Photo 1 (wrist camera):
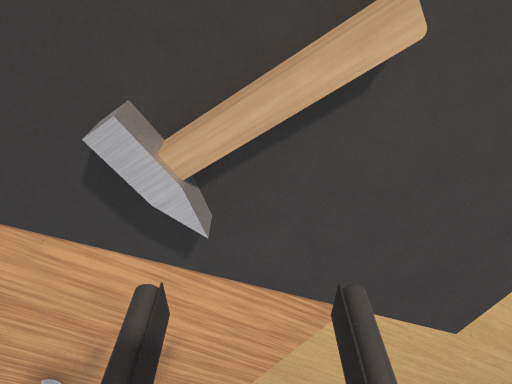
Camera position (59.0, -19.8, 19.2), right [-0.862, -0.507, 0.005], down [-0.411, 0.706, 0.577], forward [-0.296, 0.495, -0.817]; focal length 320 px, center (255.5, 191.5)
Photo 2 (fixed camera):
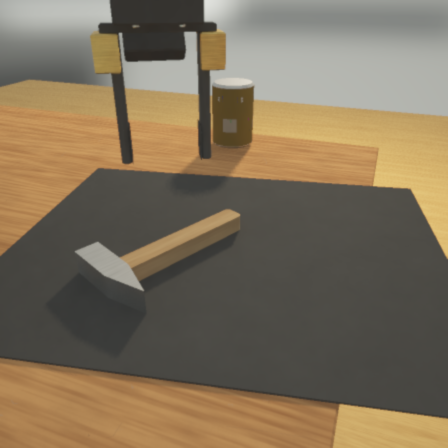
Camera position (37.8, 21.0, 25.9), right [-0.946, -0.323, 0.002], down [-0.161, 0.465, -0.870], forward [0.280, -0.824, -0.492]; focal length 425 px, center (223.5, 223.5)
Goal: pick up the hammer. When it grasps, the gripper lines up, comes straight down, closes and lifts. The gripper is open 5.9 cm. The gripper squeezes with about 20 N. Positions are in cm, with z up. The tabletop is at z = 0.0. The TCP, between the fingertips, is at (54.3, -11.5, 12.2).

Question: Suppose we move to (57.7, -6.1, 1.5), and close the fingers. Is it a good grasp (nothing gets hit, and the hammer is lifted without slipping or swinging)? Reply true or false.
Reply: true
